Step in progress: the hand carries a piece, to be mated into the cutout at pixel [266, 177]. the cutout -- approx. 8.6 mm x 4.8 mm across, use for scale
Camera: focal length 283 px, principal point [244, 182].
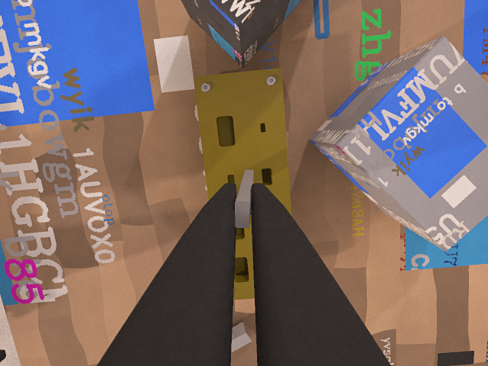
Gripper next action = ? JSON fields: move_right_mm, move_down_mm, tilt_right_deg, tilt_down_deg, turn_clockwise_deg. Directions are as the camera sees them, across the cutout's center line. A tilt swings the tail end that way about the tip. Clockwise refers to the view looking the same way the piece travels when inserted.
{"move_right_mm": 9.0, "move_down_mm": -0.3, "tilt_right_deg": 2, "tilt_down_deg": -1, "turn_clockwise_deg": -5}
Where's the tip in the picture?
[249, 177]
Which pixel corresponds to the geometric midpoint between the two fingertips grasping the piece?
[243, 200]
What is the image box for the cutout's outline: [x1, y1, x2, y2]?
[261, 168, 272, 185]
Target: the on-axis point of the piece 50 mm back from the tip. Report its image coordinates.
[244, 204]
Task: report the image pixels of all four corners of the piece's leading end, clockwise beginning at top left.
[244, 169], [253, 169], [253, 185], [244, 185]
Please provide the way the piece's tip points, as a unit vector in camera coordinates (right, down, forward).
[0.05, -0.20, 0.98]
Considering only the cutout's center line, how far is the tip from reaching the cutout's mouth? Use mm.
Can't tell exactly when looking along the axis: probably 0 to 2 mm. A look from the side would help.
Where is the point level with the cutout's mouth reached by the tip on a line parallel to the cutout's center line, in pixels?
[249, 177]
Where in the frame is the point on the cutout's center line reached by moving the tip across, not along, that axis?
[266, 177]
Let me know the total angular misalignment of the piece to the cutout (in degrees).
2°
